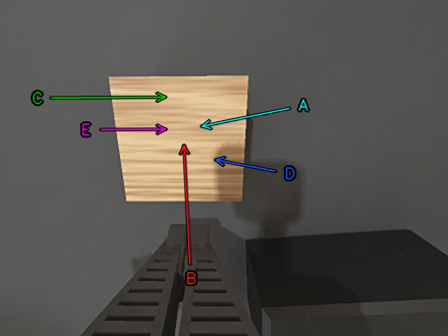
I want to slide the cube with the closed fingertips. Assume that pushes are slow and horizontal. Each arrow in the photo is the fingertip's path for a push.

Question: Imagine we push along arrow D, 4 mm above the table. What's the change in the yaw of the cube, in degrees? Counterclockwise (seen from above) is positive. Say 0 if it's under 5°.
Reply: -25
